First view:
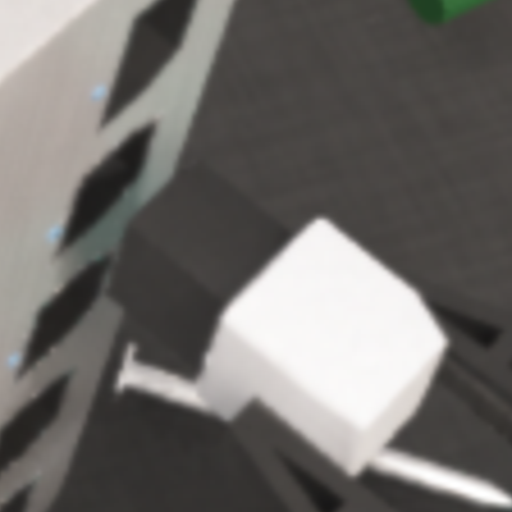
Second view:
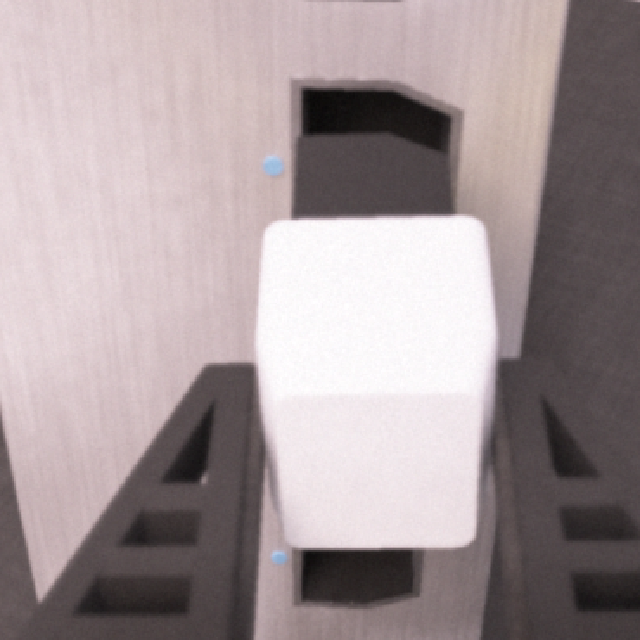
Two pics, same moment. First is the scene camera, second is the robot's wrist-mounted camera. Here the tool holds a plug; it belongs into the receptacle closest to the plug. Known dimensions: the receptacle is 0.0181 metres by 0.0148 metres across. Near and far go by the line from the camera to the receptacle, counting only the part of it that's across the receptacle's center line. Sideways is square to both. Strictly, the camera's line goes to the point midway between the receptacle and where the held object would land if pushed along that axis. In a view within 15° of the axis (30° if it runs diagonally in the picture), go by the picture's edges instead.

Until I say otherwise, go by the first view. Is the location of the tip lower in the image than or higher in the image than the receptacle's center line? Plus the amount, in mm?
0.0 mm
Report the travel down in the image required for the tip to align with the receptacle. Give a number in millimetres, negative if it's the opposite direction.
0.0
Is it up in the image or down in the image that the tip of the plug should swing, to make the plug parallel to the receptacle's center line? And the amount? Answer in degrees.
Up, 1°
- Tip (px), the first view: x=153, y=220
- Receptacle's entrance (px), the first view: x=108, y=182
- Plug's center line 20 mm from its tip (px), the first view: x=285, y=329
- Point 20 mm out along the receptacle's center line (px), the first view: x=236, y=292
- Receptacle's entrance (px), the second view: x=374, y=167
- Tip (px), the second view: x=374, y=209
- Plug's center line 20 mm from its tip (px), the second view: x=376, y=344
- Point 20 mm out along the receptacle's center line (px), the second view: x=371, y=293
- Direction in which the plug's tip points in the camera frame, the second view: [0.03, -0.69, 0.72]
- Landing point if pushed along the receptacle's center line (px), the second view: x=375, y=168
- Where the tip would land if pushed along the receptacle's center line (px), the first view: x=108, y=182
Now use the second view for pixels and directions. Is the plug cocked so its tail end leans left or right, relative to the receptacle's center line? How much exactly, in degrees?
Right, 1°
